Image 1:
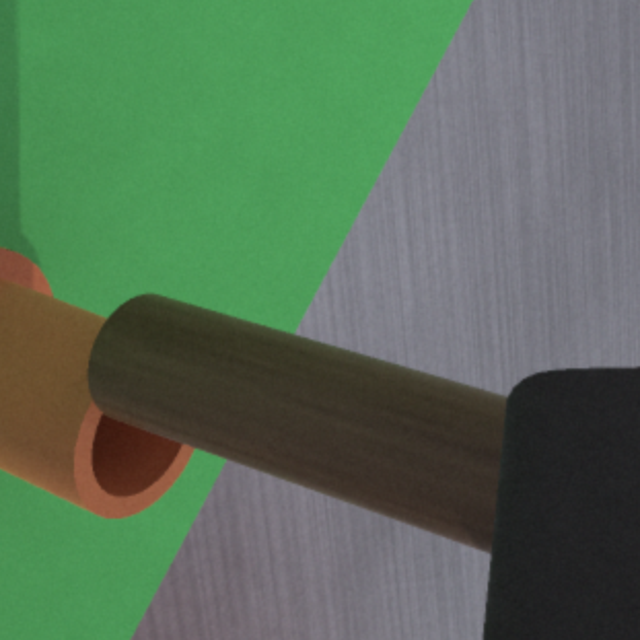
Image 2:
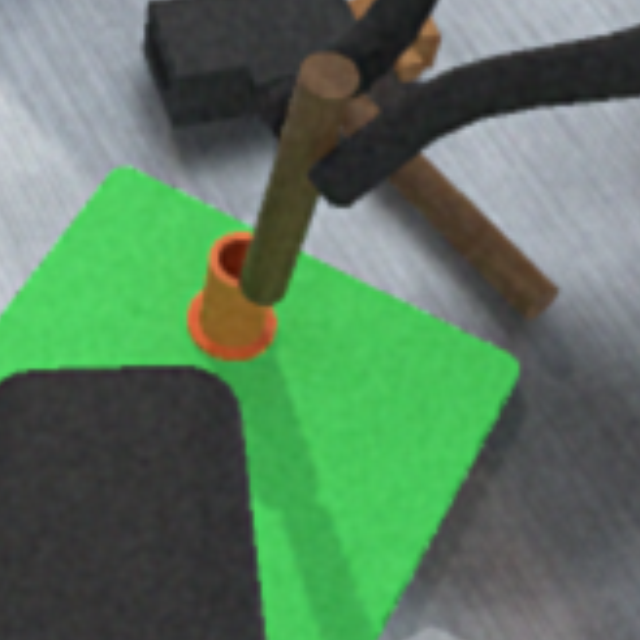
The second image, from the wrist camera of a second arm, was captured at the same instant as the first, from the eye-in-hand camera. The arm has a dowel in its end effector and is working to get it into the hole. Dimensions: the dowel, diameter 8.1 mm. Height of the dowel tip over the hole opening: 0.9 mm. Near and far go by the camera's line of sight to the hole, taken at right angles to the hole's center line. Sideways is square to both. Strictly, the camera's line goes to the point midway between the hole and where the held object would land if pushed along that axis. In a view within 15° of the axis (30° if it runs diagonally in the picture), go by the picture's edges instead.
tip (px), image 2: (263, 285)
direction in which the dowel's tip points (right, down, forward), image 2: [-0.08, 0.52, 0.85]
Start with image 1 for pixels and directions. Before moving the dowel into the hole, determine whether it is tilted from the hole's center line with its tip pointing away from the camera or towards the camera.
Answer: away
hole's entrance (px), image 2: (244, 259)
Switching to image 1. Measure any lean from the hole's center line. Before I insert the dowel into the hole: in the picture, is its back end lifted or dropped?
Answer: Lifted
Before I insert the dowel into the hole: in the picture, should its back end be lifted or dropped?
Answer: Dropped
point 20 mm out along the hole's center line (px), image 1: (383, 534)
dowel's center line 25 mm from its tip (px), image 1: (450, 458)
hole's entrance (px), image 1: (143, 430)
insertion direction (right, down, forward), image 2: [-0.05, 0.57, 0.82]
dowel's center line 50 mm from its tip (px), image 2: (323, 93)
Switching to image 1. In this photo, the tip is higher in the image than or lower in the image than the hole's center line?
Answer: higher
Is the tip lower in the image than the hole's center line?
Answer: no
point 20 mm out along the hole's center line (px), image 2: (260, 183)
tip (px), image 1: (137, 356)
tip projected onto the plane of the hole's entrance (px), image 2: (262, 288)
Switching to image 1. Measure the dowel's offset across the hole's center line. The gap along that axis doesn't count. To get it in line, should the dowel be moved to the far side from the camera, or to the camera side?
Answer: To the far side from the camera, 4.7 mm.
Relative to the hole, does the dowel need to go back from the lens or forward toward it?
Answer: Back from the lens, 4.7 mm.
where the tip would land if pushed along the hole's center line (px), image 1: (127, 352)
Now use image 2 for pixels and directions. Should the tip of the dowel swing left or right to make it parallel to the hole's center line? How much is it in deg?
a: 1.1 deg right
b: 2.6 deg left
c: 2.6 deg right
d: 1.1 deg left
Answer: c
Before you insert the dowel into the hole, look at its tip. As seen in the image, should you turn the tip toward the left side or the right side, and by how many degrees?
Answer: The right side, 2.6 degrees
